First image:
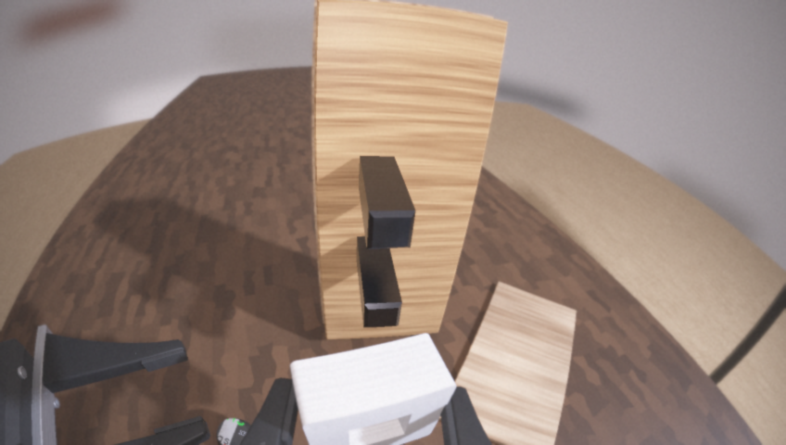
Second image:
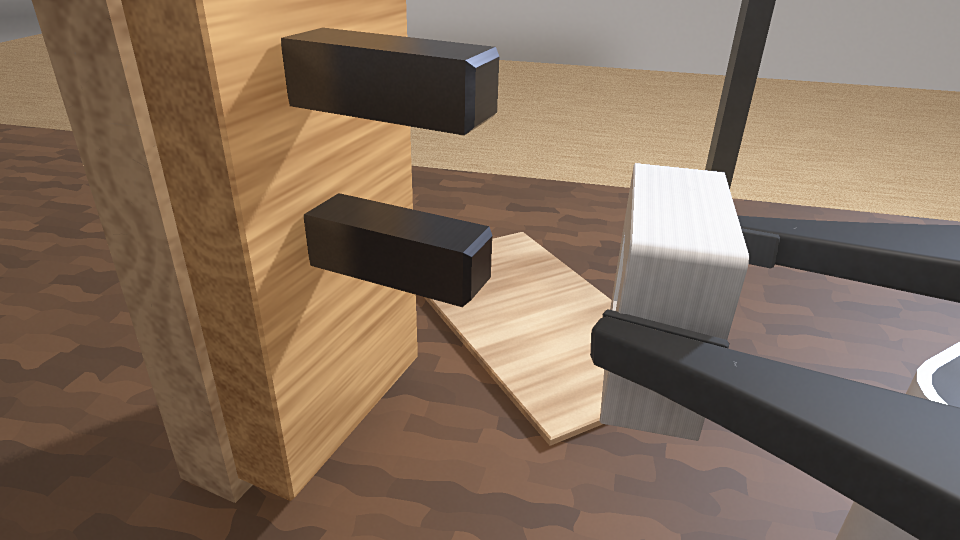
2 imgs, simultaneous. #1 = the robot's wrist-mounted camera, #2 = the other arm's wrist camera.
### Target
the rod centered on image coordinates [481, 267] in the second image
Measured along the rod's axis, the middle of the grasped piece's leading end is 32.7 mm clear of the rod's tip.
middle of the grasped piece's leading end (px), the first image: [360, 382]
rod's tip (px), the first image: [382, 318]
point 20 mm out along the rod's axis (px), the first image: [390, 361]
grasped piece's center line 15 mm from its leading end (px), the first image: [377, 427]
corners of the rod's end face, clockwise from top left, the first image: [368, 309], [398, 307], [395, 326], [367, 327]
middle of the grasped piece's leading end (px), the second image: [617, 286]
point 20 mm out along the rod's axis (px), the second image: [565, 288]
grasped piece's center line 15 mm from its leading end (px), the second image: [700, 298]
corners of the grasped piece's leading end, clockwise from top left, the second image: [634, 160], [630, 244], [598, 427], [609, 314]
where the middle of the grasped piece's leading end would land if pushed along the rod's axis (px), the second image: [460, 249]
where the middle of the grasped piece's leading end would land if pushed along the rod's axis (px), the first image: [353, 301]
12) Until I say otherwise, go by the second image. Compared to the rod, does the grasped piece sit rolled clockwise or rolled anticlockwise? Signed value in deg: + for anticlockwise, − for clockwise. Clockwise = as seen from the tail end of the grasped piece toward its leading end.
0
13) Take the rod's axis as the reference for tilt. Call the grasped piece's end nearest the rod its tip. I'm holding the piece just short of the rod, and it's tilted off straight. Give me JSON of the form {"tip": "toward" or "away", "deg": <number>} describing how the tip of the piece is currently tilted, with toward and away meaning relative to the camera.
{"tip": "toward", "deg": 10}
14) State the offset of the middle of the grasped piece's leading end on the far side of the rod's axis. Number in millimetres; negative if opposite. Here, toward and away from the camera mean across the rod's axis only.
-15.1
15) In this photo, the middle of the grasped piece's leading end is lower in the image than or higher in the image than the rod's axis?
higher
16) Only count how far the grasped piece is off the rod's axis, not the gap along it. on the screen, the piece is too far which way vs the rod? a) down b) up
b
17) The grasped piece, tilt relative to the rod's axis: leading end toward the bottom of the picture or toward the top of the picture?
down
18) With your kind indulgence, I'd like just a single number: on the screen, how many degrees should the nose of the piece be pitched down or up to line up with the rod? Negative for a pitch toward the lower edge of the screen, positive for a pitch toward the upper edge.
+6°
